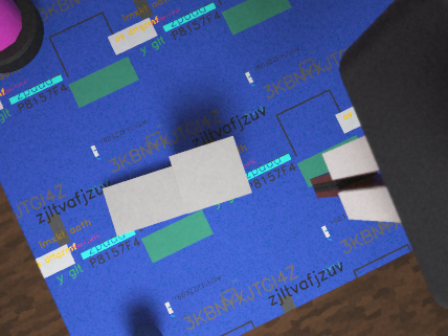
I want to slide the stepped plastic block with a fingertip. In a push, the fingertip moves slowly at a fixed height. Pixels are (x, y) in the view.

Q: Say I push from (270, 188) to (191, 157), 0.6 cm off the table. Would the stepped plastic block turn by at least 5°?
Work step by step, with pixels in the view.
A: In the view, it goes mostly left.
The center of mass is at (197, 182).
The push's line passes above the center of mass.
Pushing left, above the center of mass, turns it counterclockwise.
Answer: Yes.
